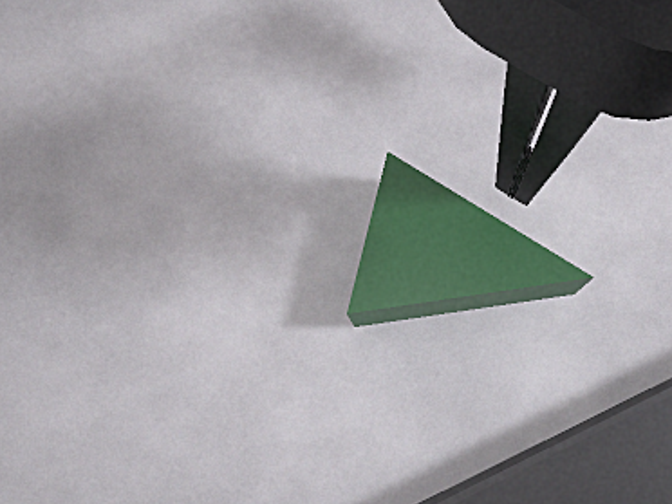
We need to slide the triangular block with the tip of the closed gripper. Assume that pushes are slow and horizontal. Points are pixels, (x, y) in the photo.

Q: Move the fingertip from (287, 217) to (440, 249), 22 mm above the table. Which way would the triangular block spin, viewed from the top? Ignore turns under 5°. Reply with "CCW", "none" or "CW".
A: none

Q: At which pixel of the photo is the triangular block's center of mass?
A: (440, 256)

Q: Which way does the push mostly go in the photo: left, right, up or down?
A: right
